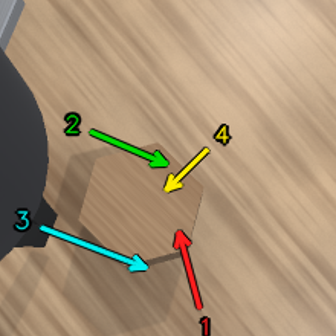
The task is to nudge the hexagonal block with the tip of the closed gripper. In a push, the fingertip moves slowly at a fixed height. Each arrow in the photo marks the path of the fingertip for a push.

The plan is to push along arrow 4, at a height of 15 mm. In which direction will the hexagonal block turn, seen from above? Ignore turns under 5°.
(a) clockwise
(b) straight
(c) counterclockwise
b
